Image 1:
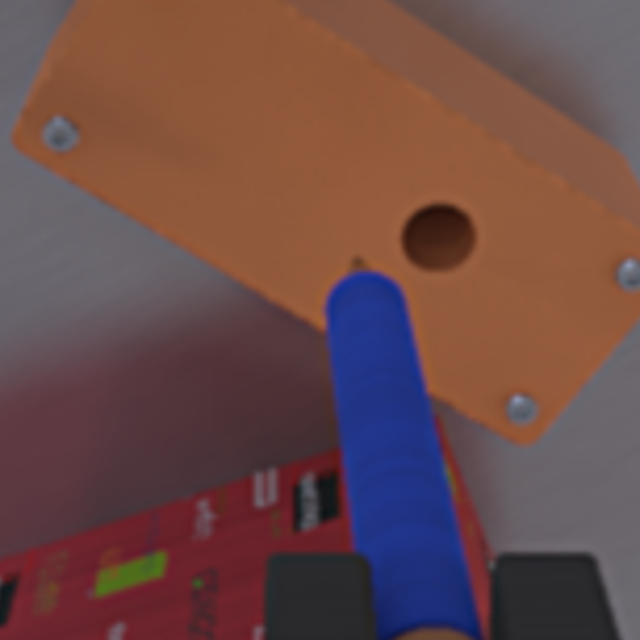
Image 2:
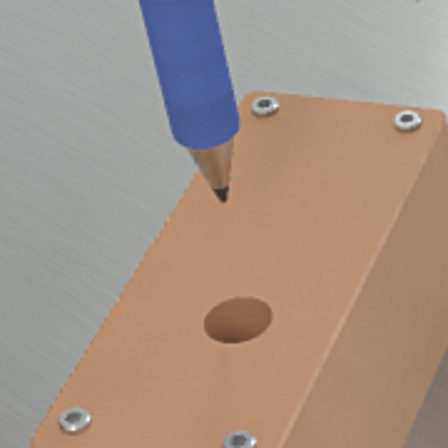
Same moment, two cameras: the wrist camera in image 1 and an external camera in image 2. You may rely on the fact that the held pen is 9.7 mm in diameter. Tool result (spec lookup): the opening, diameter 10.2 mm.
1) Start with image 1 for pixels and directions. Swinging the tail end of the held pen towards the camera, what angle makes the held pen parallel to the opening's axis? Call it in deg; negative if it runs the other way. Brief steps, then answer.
Leading end at [357, 260]
50 mm back along its center line: [394, 470]
If it were straight, that would be at [379, 470]
The difference has a component of 2.6 px further from the camera
At about 8.73 px/mm, that's 2.6 / 8.73 = 0.3 mm
Its tail end leans asin(0.3 / 50) = 0° that way
So: 0

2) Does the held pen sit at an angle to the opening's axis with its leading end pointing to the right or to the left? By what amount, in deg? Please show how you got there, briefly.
Leading end at [357, 260]
50 mm back along its center line: [394, 470]
If it were straight, that would be at [379, 470]
The difference has a component of 15.3 px to the right
At about 10.21 px/mm, that's 15.3 / 10.21 = 1.5 mm
Its tail end leans asin(1.5 / 50) = 2° that way, so its leading end points to the left
So: left, 2°

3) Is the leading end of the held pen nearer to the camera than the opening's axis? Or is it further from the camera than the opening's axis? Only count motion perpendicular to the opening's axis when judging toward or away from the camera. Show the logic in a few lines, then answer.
Image 1: leading end at [357, 260], opening at [438, 238]
Image 2: leading end at [223, 201], opening at [238, 320]
Let g be the gap along the axis, d the offset away from image 1's camera, and s the offset to the right in image 1
s ≈ -10.8 mm
In image 1 it looks 0.6 mm out along the axis: 0.41 g + 0.91 d + 0.05 s = 0.6
In image 2 it looks 17.4 mm out along the axis: 0.76 g - 0.15 d - 0.63 s = 17.4
Solving: g = 13.0 mm, d = -4.6 mm
So: nearer
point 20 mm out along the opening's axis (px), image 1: [452, 303]
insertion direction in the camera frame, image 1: [0.00, -0.43, 0.90]
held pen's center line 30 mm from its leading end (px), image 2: [184, 34]
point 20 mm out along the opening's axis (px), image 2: [212, 214]
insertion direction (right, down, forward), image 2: [0.06, 0.73, 0.68]
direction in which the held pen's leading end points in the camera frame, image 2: [0.05, 0.71, 0.70]
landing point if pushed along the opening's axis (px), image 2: [239, 268]
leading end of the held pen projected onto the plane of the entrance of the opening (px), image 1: [353, 220]

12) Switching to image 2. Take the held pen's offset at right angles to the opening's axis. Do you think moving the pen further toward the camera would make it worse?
No
